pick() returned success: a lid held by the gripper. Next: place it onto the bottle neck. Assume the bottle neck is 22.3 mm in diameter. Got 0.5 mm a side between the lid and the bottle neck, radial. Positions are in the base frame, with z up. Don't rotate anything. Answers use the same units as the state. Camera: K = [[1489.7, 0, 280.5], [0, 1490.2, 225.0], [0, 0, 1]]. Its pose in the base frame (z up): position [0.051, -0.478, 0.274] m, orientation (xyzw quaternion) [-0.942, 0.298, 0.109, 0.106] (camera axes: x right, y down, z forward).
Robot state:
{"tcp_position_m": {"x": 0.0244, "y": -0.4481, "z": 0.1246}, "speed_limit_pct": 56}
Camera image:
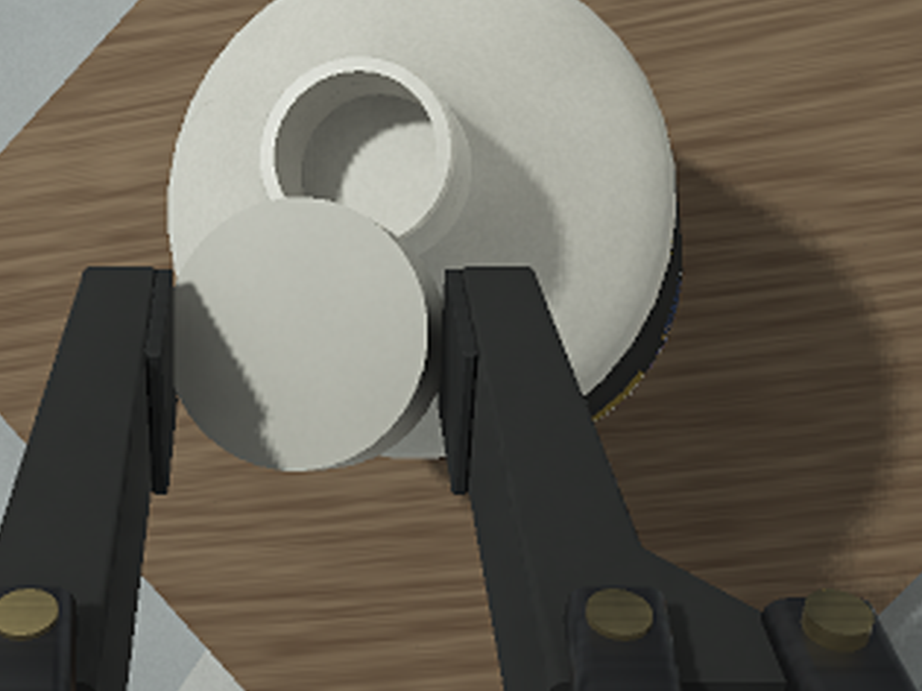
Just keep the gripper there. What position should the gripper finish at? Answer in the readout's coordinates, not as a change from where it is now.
{"x": 0.0244, "y": -0.4481, "z": 0.1246}

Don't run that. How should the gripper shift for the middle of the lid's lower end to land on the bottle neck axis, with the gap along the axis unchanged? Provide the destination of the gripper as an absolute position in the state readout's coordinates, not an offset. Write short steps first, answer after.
Now at {"x": 0.0244, "y": -0.4481, "z": 0.1246}
Move by {"x": 0.0141, "y": 0.0152, "z": 0.0000}
x: 0.0244 + 0.0141 = 0.0385
y: -0.4481 + 0.0152 = -0.4329
z: 0.1246 + 0.0000 = 0.1246
Final answer: {"x": 0.0385, "y": -0.4329, "z": 0.1246}
